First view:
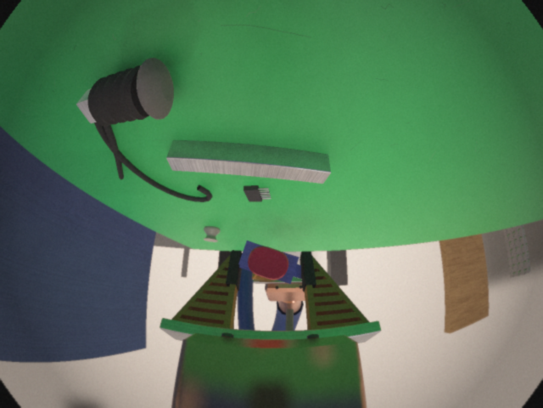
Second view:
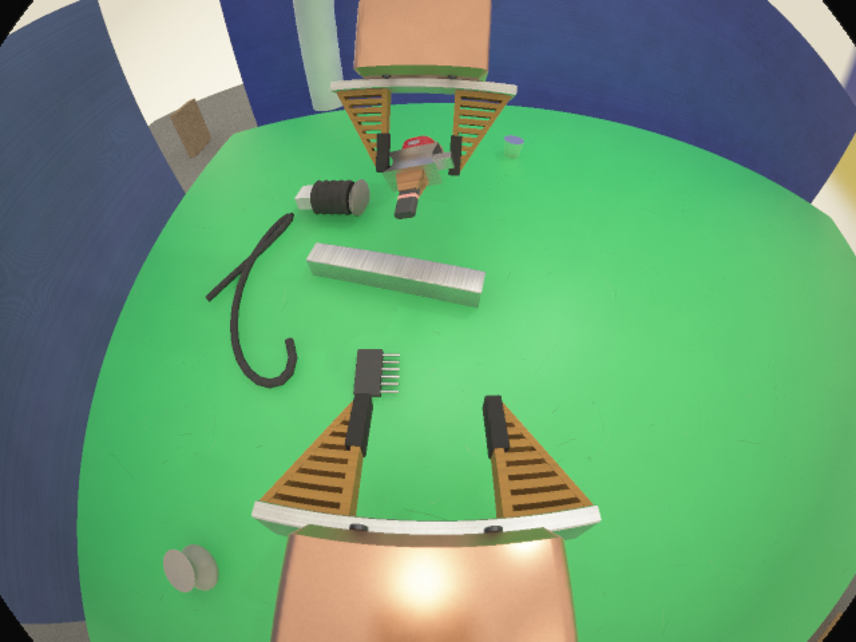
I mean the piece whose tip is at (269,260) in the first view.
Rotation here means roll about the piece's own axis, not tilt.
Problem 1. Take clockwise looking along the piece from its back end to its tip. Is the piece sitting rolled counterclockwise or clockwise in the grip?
Clockwise
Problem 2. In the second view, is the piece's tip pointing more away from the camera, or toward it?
Toward
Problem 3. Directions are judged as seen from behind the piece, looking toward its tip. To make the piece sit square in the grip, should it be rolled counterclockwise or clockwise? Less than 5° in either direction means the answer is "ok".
Counterclockwise
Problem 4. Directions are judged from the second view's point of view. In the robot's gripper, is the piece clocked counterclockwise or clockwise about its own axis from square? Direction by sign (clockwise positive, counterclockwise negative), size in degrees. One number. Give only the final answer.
-17
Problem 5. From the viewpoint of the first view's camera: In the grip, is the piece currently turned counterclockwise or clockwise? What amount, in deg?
Clockwise, 17°
